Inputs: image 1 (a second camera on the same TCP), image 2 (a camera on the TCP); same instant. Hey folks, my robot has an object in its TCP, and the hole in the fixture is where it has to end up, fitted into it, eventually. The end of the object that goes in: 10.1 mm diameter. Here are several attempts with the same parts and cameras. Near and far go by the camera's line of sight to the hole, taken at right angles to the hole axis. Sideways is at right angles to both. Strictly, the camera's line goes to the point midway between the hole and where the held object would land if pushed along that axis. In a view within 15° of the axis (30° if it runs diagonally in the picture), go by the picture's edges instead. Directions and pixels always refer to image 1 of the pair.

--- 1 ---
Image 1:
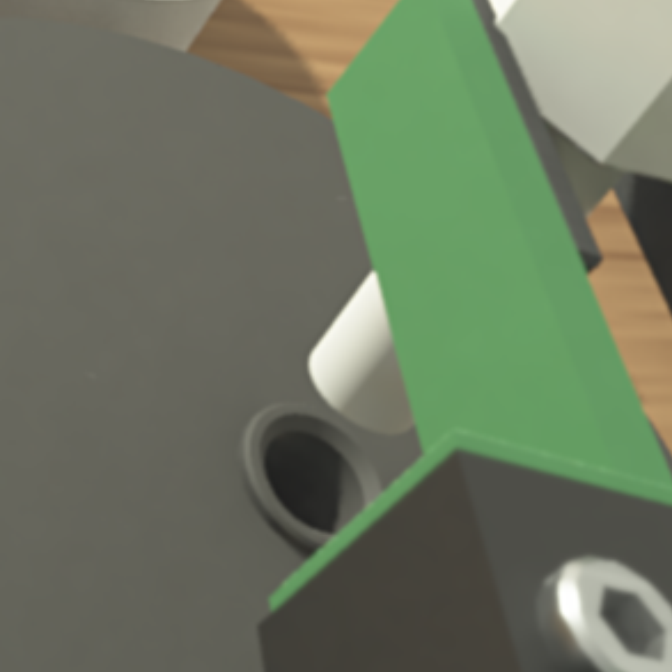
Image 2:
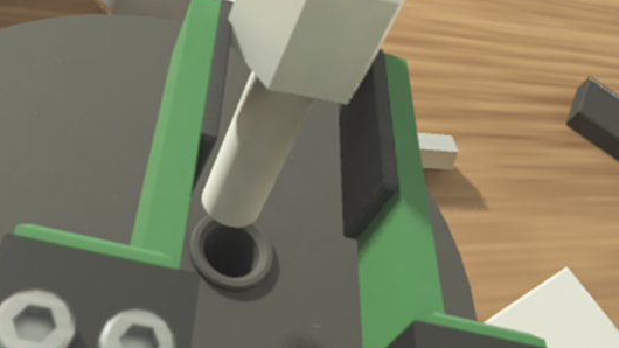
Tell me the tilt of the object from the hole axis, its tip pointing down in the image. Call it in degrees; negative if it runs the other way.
7
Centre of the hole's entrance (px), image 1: (321, 475)
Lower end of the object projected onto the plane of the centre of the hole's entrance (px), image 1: (276, 468)
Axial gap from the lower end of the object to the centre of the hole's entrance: 14.1 mm

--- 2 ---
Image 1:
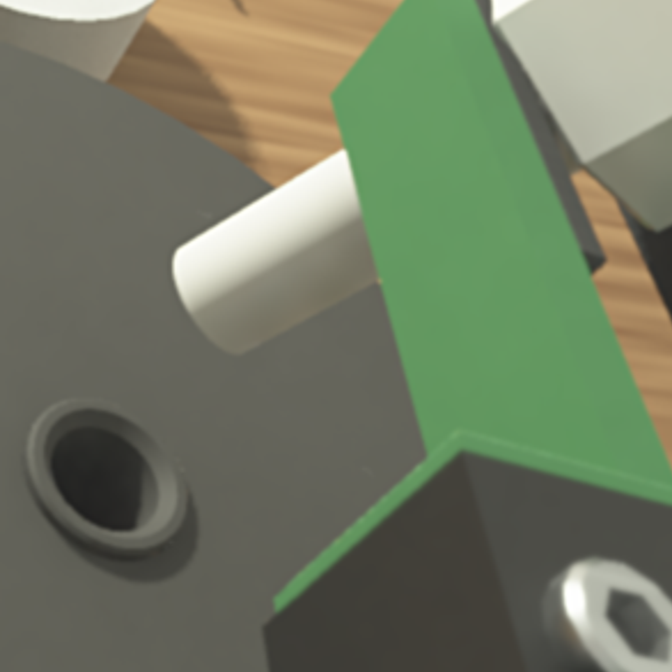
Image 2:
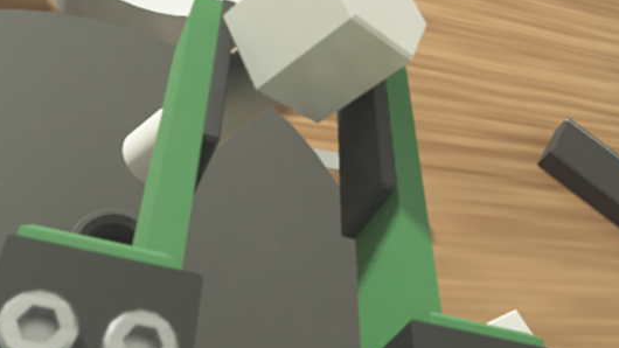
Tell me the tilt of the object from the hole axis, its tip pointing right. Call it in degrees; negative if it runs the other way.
-19
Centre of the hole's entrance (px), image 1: (111, 471)
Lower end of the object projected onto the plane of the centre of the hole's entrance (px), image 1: (114, 423)
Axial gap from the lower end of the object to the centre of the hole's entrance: 18.9 mm

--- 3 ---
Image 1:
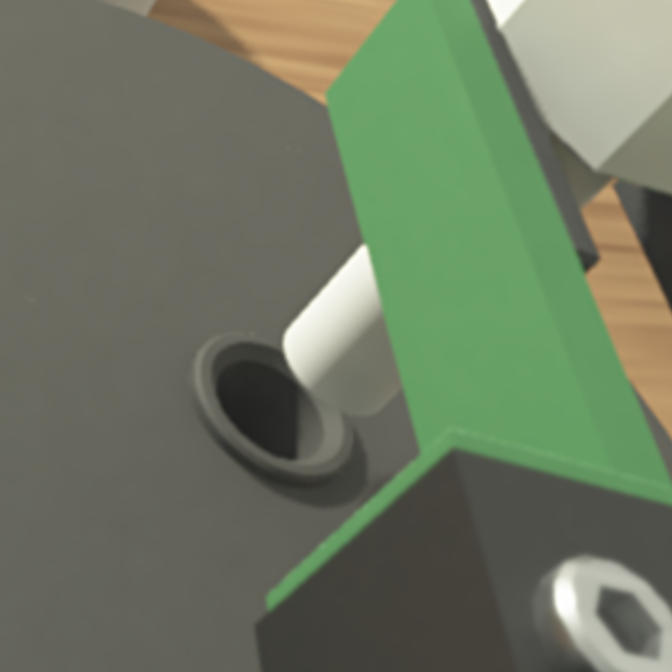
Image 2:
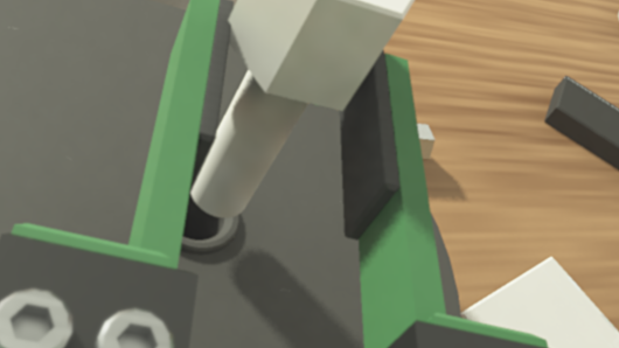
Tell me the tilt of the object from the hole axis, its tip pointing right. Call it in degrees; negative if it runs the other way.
-2
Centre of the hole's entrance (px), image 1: (277, 401)
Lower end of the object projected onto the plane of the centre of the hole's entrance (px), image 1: (299, 408)
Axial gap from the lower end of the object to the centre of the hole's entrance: 5.9 mm

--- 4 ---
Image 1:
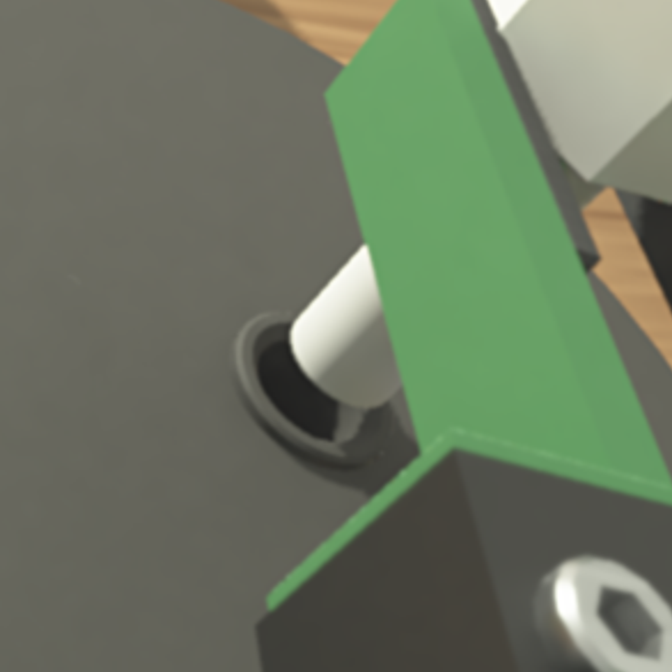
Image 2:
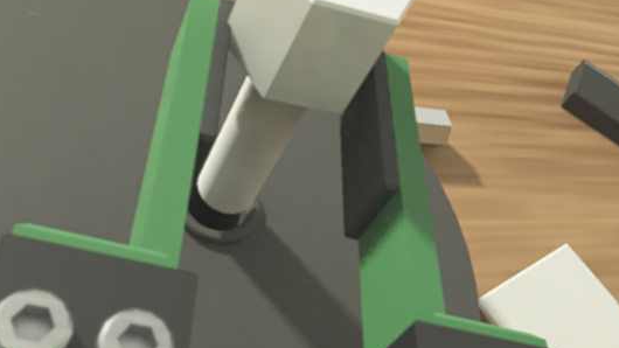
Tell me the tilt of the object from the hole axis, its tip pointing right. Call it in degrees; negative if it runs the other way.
0
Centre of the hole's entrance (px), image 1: (317, 382)
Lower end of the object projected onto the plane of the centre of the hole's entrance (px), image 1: (320, 381)
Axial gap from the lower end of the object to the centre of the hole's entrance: 3.6 mm

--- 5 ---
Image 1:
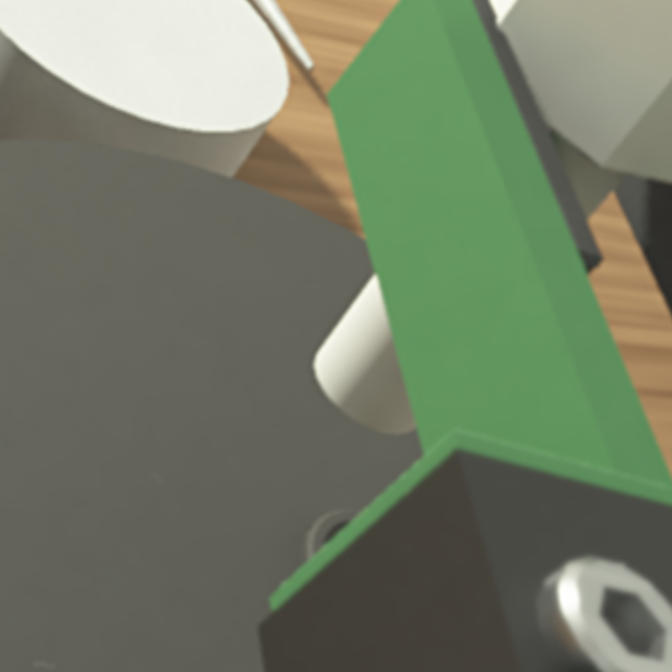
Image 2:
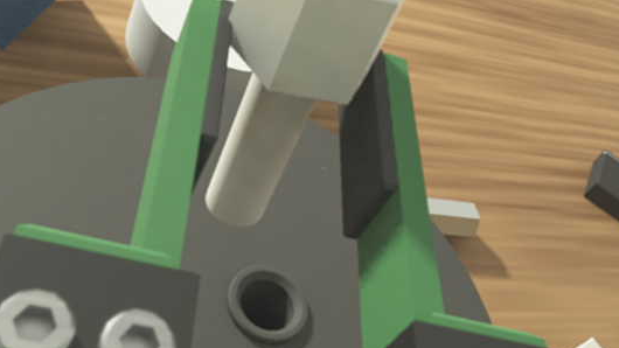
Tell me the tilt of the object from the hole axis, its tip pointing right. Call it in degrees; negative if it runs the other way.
3
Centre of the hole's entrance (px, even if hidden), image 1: (383, 580)
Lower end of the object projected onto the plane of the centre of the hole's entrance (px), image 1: (251, 519)
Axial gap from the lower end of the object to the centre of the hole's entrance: 20.3 mm
